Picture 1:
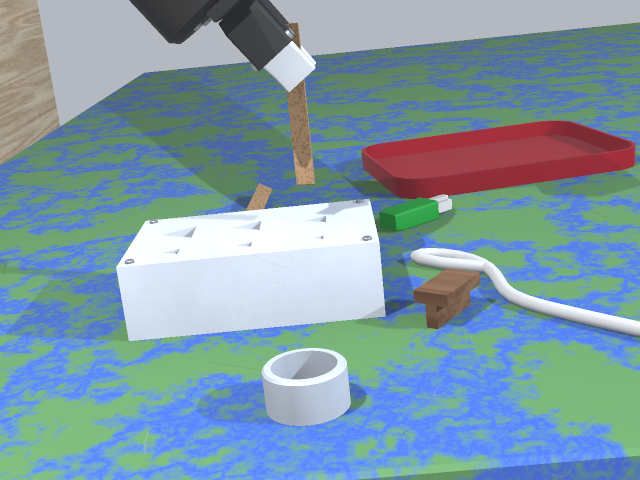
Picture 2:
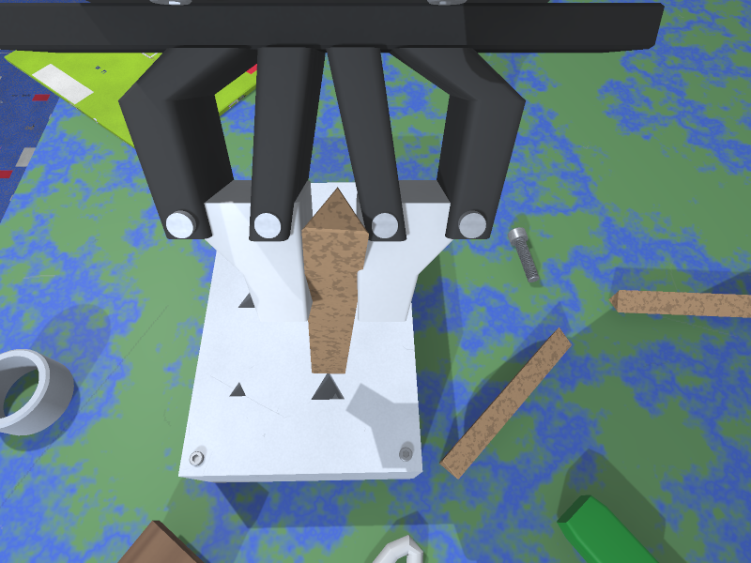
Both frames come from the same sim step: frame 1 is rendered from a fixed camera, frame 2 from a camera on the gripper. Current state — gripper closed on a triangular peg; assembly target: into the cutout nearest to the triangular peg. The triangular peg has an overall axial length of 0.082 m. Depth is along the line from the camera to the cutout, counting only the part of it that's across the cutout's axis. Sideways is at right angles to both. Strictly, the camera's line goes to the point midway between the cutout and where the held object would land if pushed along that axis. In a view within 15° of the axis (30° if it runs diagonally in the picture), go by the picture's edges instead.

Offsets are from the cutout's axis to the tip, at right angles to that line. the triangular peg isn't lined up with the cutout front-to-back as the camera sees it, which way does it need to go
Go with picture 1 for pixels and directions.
forward, toward the camera

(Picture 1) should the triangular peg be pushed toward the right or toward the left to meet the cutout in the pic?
toward the right

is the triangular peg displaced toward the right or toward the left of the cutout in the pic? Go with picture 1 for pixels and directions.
toward the left

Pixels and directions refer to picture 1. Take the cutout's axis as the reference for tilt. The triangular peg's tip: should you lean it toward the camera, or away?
away

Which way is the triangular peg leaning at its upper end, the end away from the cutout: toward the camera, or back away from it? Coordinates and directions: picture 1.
Back away from it
